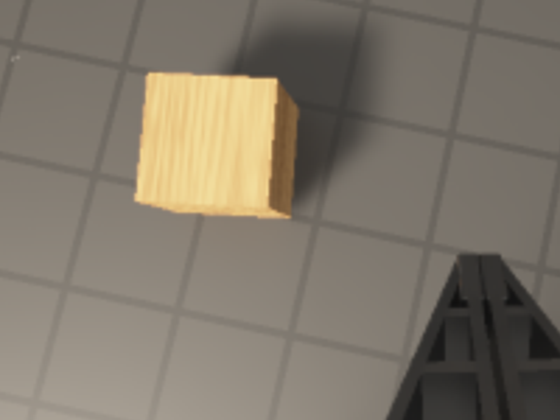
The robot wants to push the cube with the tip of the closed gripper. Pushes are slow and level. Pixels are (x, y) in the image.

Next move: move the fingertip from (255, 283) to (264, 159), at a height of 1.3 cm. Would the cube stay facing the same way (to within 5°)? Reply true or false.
false
